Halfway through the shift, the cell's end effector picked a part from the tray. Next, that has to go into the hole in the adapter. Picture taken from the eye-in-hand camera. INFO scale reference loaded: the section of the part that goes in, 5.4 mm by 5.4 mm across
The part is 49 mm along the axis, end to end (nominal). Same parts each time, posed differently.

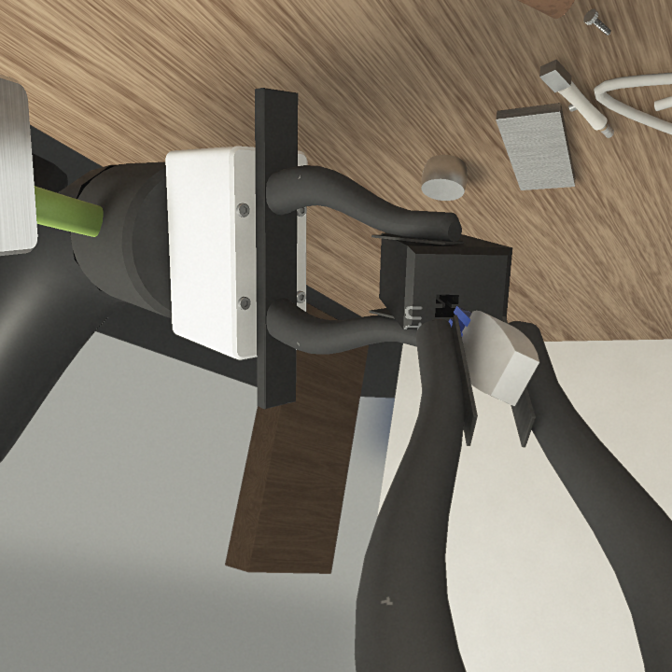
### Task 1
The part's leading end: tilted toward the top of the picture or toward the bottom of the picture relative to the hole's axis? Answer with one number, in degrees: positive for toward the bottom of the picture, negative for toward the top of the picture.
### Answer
0

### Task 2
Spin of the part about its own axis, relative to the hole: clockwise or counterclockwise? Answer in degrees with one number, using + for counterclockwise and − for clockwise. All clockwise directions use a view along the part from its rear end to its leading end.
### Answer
-24
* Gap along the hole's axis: 11 mm

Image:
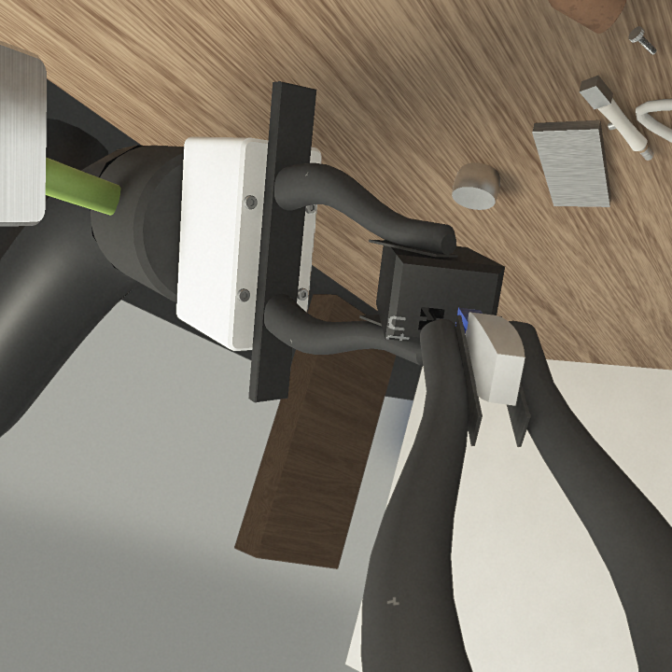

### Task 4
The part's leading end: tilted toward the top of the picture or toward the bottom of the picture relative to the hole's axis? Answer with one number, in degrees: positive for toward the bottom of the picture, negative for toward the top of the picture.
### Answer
0

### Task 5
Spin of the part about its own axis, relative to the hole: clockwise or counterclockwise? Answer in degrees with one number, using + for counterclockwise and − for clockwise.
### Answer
0

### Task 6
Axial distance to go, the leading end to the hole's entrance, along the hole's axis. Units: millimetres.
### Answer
Hard to tell when looking along the axis: roughly 0 to 12 mm. A look from the side would settle it.
